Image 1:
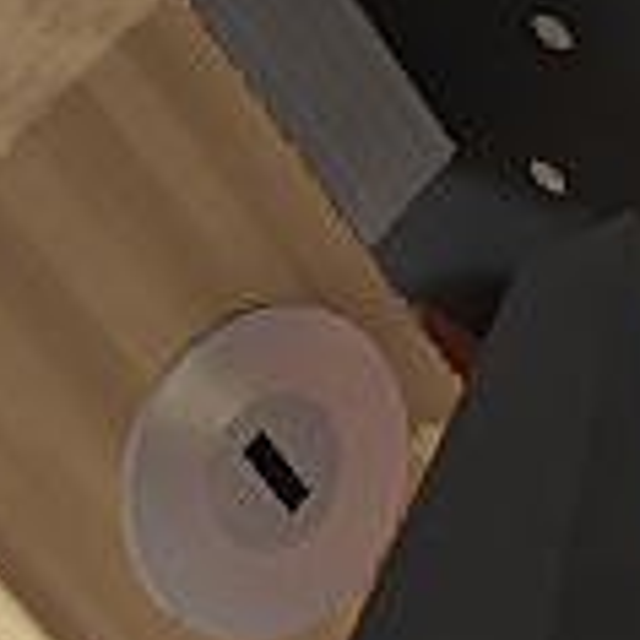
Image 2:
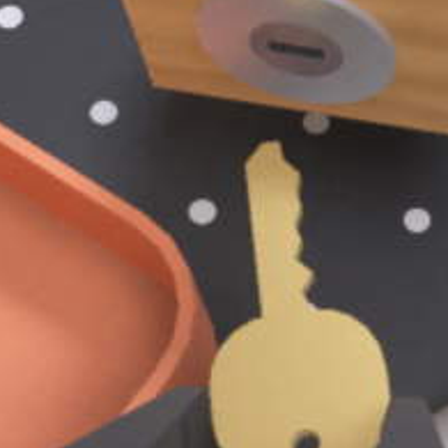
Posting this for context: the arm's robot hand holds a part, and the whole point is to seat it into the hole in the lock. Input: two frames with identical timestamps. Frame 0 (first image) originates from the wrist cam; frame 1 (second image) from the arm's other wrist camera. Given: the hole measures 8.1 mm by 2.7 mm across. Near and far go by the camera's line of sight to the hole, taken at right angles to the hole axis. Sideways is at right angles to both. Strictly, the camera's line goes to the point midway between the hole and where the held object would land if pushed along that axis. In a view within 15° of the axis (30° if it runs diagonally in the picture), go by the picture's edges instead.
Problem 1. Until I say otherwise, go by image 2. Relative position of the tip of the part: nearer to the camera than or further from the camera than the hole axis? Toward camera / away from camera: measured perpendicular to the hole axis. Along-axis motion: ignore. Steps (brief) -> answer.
Image 2: leading end at [271, 146], hole at [296, 49]
Image 1: leading end at [426, 444], hole at [276, 472]
Let g be the gap along the axis, d the offset away from image 2's camera, and s the offset to the right in image 2
s ≈ -0.5 mm
In image 2 it looks 14.4 mm out along the axis: 0.85 g + 0.52 d = 14.4
In image 1 it looks -5.4 mm across the axis (down is positive): -0.76 d - 0.66 s = -5.4
Solving: g = 12.3 mm, d = 7.5 mm
So: Further

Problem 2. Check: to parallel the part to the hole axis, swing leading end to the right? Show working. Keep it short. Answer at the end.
Leading end at [271, 146]
30 mm back along its center line: [294, 335]
If it were straight, that would be at [230, 334]
The difference has a component of 62.5 px to the right
At about 7.3 px/mm, that's 62.5 / 7.3 = 8.6 mm
Its back end leans asin(8.6 / 30) = 17° that way, so its leading end points to the left
So: Yes

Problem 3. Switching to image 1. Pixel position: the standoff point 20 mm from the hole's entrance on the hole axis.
[418, 509]

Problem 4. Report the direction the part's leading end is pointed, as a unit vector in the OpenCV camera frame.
[-0.54, 0.25, 0.80]

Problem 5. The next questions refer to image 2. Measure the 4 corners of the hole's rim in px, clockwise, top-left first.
[267, 40], [323, 49], [324, 59], [269, 50]

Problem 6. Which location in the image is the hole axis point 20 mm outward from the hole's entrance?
[269, 171]

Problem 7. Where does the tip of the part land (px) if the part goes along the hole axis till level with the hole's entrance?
[287, 74]

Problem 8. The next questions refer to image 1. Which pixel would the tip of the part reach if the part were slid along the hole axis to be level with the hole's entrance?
[340, 424]

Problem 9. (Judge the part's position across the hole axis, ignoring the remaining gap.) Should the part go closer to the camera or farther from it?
Closer

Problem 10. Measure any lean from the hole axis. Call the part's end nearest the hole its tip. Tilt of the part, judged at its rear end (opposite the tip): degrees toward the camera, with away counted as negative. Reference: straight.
15°

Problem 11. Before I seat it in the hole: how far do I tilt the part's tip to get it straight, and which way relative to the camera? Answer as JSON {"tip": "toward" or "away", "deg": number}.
{"tip": "toward", "deg": 15}

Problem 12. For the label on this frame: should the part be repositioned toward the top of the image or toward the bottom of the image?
Bottom

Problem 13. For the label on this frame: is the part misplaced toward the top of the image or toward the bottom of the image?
Top
